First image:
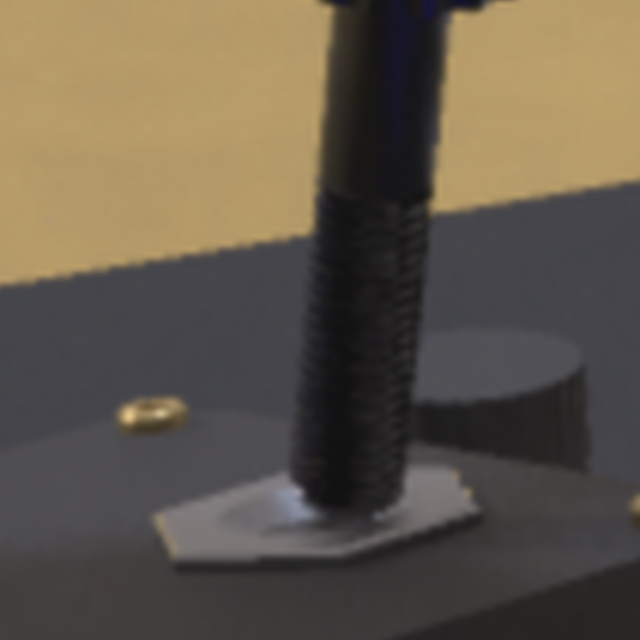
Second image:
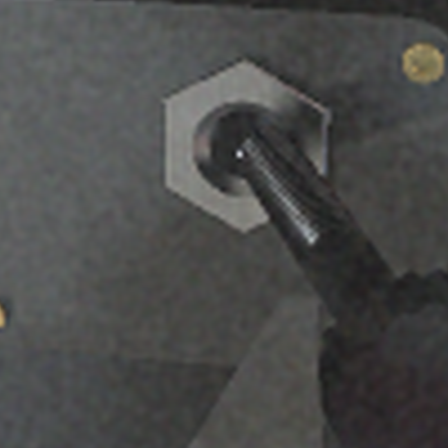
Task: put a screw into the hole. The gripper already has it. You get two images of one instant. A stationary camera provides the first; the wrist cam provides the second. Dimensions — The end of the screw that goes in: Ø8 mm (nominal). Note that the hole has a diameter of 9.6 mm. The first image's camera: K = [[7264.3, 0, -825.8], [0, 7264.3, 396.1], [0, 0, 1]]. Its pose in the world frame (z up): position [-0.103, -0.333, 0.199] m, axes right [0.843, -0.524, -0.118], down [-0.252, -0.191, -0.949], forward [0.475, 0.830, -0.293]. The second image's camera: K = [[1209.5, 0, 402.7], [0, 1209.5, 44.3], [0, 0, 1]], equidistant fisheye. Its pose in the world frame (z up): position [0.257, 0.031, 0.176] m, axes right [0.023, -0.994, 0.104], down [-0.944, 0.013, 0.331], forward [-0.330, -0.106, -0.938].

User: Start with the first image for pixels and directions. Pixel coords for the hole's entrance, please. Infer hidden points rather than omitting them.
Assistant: (314, 508)
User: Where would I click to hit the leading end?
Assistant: (345, 488)
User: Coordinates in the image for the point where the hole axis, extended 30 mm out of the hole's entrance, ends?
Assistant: (254, 78)
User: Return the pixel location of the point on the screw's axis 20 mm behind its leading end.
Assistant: (369, 240)
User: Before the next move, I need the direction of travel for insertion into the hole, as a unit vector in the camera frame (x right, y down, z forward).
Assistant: [0.17, 0.96, 0.20]
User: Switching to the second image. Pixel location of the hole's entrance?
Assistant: (243, 150)
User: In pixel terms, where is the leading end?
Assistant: (265, 152)
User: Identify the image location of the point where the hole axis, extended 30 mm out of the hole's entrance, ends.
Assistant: (210, 269)
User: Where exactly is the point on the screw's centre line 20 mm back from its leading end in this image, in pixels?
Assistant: (321, 234)
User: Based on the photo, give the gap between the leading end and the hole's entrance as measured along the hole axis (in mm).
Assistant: 1.6
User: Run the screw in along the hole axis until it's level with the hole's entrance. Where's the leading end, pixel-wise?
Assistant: (267, 147)
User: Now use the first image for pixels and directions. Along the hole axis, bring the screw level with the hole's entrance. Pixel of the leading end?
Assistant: (348, 511)
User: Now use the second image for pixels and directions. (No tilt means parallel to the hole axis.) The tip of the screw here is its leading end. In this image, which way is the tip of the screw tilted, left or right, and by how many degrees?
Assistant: Left, 23.8 degrees
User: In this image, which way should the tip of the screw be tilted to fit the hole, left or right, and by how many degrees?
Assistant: Right, 23.8 degrees
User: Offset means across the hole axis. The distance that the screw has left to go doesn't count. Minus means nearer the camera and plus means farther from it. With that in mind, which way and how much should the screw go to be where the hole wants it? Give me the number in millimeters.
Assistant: +1.3 mm
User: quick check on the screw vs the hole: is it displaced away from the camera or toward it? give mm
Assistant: toward the camera, 1.3 mm
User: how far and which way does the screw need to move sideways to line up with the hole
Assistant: 2.7 mm left
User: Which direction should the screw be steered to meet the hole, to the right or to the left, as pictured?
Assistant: It should be steered to the left.
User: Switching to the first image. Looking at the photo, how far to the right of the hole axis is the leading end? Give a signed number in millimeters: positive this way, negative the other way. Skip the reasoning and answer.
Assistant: 2.2
